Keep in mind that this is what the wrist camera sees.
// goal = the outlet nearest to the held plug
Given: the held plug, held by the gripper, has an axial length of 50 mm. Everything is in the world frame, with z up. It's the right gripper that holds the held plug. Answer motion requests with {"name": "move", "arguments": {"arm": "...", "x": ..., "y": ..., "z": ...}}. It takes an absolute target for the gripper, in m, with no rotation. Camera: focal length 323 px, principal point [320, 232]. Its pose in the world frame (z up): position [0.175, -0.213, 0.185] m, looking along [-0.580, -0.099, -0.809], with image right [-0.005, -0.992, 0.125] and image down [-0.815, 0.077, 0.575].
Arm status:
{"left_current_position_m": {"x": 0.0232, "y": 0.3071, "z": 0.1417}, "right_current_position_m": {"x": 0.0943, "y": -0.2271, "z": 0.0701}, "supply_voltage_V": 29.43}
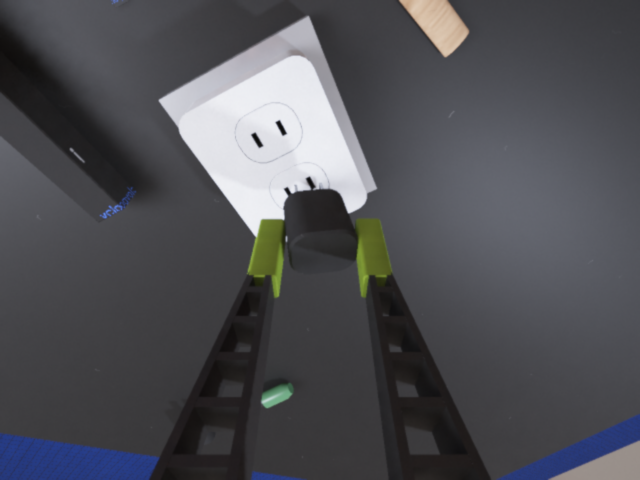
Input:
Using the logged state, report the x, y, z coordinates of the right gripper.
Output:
{"x": 0.0943, "y": -0.2271, "z": 0.0701}
